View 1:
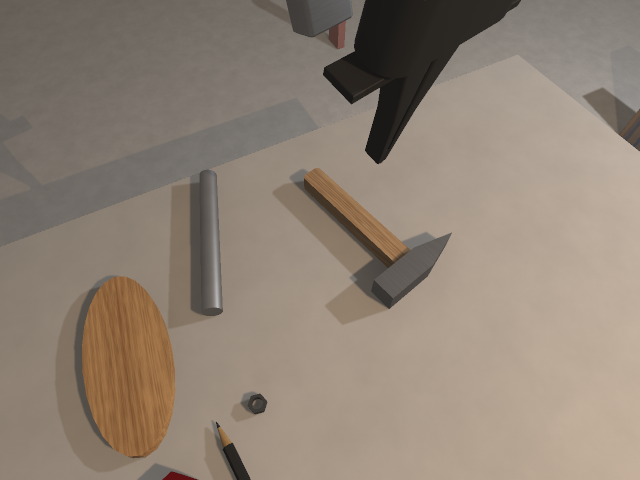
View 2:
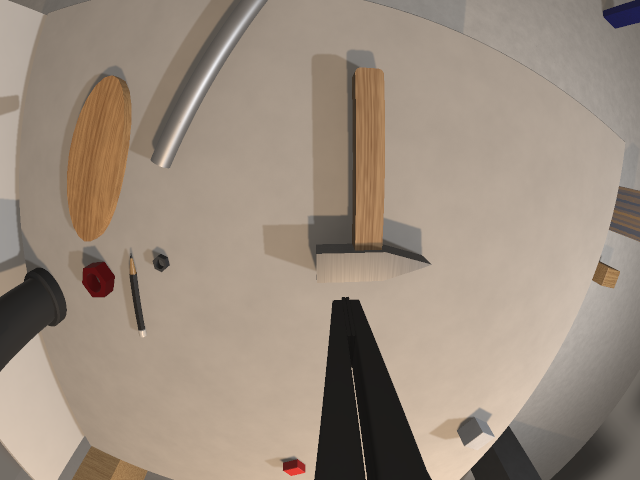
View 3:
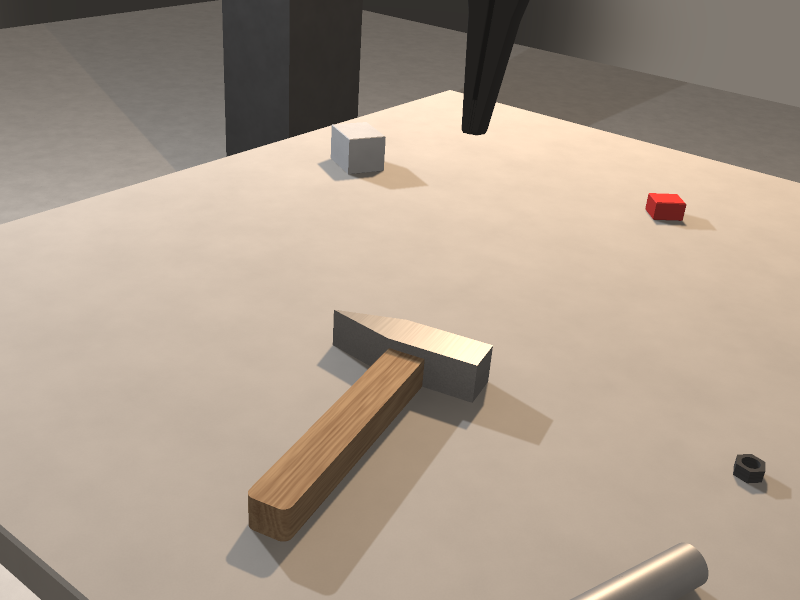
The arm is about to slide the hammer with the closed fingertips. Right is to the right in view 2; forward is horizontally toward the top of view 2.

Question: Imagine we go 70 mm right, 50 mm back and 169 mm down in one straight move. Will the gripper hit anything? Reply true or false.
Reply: true
